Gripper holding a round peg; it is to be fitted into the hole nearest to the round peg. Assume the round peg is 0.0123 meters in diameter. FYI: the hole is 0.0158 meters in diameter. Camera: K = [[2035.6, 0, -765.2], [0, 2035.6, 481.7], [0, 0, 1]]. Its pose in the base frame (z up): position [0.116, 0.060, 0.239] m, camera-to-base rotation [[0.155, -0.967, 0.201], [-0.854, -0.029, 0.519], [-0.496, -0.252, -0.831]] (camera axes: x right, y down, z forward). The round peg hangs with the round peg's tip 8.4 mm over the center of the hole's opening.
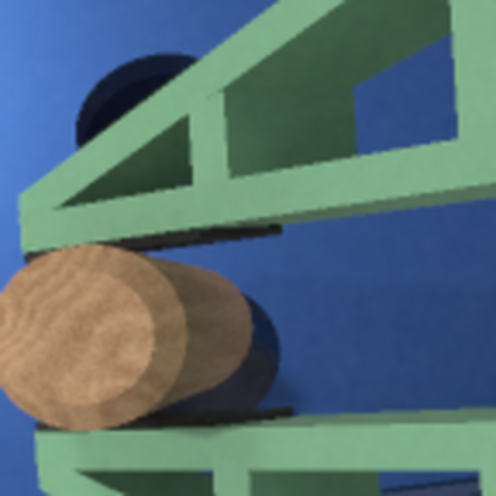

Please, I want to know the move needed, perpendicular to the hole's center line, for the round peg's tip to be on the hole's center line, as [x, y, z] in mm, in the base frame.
[-0.1, 0.0, 0.0]
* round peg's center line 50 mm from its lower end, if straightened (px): (110, 122)
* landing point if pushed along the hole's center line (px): (192, 356)
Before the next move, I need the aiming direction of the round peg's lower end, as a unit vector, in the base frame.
[0.32, 0.03, -0.95]
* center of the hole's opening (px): (191, 357)
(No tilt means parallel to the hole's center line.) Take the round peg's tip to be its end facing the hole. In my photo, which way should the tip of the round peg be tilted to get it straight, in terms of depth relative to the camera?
Toward the camera
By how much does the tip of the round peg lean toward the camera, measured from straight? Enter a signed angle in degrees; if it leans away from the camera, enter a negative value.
-18°
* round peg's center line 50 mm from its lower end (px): (123, 334)
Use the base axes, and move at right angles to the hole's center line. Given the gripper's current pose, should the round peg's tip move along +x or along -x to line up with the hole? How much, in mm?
-x, 0.1 mm
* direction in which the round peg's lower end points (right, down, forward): [0.49, -0.07, 0.87]
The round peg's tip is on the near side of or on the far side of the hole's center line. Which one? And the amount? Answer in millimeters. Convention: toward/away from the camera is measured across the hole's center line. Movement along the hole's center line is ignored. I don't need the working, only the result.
far side, 0.1 mm
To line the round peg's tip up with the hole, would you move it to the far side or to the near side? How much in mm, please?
near side, 0.1 mm
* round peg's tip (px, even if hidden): (182, 329)
